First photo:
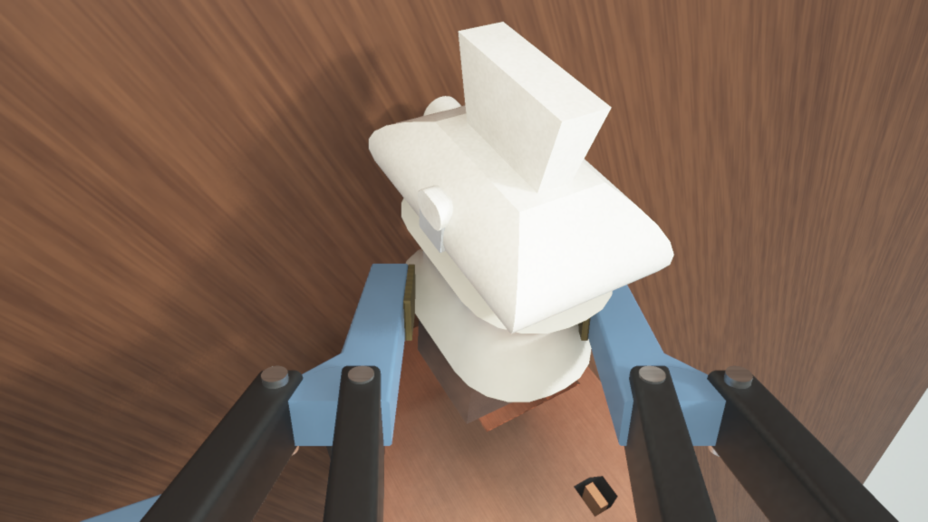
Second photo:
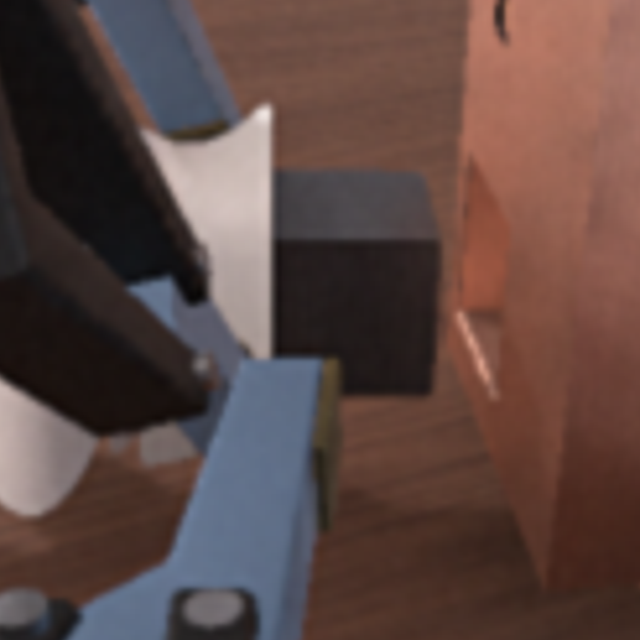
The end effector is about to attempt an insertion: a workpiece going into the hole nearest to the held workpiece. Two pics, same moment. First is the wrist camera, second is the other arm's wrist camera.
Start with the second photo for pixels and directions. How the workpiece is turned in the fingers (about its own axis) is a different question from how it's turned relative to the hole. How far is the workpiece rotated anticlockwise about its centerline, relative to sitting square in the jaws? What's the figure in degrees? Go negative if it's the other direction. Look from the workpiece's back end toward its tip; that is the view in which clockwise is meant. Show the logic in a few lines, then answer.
Across its tip, its midline runs from (425, 352) to (433, 207)
Square in the fingers, that would run from (421, 324) to (437, 234)
So it's rolled about 30° anticlockwise
Final answer: 30

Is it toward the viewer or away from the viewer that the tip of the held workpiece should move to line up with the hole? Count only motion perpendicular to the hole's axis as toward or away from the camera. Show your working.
The second photo: tip at (429, 281), hole at (481, 272)
The first photo: tip at (483, 369), hole at (505, 366)
Let g be the gap along the axis, d the offset away from the second photo's camera, and s the offset downward in the second photo
s ≈ 1.1 mm
In the second photo it looks 8.0 mm out along the axis: 0.98 g + 0.22 d = 8.0
In the first photo it looks -1.3 mm out along the axis: 0.56 g + 0.74 d + 0.38 s = -1.3
Solving: g = 10.5 mm, d = -10.2 mm
Final answer: away

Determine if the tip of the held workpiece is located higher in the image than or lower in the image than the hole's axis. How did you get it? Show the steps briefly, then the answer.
Tip at (429, 281), hole at (481, 272)
Gap along the axis ≈ 10.5 mm
Pushed straight in, it lands at (496, 279)
Its miss has a component of 7.3 px toward the bottom of the picture
Scale that way ≈ 6.39 px/mm
Offset = 7.3 / 6.39 = 1.1 mm
Final answer: lower

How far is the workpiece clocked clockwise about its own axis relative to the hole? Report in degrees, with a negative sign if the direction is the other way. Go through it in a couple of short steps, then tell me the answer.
Across its tip, its midline runs from (425, 352) to (433, 207)
Matched to the hole, that would run from (425, 352) to (433, 208)
So it's rolled about 1° anticlockwise
Final answer: -1

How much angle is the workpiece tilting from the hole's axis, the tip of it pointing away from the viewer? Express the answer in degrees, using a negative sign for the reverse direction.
-4

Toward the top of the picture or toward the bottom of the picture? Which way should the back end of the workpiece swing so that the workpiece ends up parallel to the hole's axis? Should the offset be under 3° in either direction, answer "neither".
neither

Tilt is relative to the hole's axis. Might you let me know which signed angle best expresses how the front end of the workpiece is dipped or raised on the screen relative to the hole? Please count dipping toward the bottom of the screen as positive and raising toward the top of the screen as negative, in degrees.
+2°

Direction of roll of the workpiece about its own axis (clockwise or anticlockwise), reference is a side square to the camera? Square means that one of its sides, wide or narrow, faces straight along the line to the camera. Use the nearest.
clockwise
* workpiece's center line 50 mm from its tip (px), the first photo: (504, 229)
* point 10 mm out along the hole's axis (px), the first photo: (507, 345)
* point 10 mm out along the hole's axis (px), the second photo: (420, 274)
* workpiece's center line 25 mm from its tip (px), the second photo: (263, 281)
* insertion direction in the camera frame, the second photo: [0.98, -0.04, 0.20]
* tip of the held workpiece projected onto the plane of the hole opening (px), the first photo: (482, 390)

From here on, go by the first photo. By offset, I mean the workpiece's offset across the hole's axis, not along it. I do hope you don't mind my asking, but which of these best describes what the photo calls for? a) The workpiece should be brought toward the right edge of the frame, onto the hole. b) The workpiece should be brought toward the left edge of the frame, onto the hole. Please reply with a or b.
a
